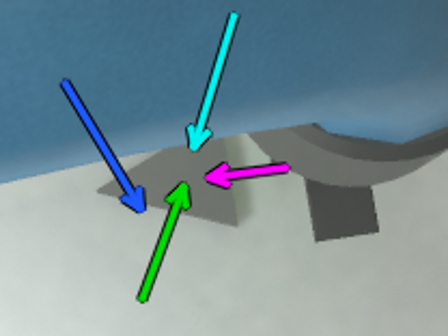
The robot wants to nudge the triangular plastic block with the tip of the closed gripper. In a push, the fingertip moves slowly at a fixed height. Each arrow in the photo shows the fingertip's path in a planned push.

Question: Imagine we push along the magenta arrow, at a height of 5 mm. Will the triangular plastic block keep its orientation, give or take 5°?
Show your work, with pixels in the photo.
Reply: The push goes from (285, 167) to (209, 177).
In the photo, it goes mostly left.
The center of mass is at (184, 178).
The push's line passes through the center of mass.
Pushing left, through the center of mass, slides it with almost no turn.
Answer: Yes.
